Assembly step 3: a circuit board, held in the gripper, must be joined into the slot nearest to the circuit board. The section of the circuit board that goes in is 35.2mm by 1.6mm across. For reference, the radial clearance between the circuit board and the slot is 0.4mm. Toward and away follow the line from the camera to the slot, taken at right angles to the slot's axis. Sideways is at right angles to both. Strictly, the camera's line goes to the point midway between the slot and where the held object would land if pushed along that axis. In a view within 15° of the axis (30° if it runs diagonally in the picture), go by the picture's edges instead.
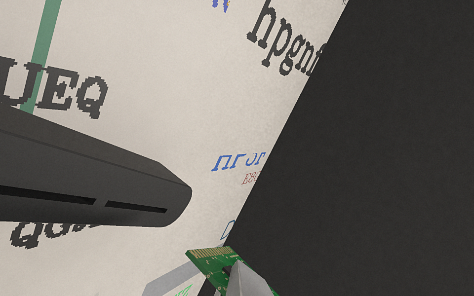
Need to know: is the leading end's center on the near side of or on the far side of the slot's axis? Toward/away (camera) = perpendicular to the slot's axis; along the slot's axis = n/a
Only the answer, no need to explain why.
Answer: far side
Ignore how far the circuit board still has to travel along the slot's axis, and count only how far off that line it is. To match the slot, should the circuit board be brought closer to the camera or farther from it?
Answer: Closer
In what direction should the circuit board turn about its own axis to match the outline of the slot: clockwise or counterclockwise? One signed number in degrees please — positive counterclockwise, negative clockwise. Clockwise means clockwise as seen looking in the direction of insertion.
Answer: 0.0
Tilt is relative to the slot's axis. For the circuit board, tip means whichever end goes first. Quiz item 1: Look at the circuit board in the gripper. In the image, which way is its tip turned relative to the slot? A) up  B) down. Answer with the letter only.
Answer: A
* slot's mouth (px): (140, 207)
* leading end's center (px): (209, 249)
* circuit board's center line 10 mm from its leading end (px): (228, 268)
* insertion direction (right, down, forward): [-0.75, -0.49, 0.43]
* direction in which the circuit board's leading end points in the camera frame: [-0.71, -0.55, 0.43]
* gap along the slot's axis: 30 mm
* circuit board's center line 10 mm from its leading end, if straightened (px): (229, 267)
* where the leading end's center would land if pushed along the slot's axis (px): (157, 202)
